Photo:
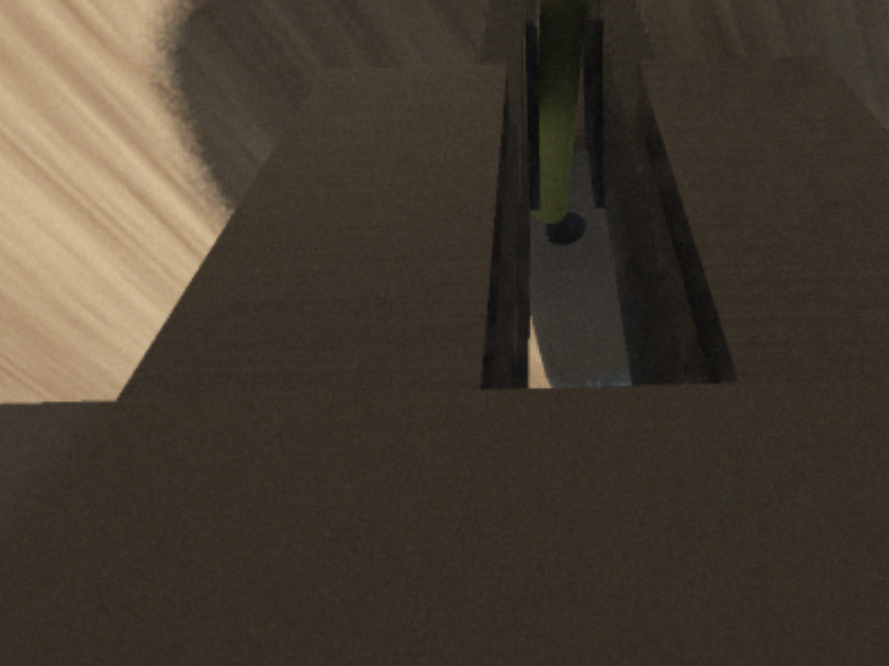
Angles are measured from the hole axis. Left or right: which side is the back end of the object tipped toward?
Right
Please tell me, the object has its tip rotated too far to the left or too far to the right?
Too far to the left.
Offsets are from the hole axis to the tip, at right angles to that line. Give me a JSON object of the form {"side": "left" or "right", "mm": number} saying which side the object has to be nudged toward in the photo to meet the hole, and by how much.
{"side": "right", "mm": 1.3}
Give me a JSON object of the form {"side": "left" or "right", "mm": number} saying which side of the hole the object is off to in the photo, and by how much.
{"side": "left", "mm": 1.3}
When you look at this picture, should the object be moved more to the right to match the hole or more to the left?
right
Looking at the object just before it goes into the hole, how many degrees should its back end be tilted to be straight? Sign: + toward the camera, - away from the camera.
-11°
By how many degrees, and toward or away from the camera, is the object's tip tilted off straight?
11 degrees, away from the camera.
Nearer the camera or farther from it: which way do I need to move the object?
Farther from it.
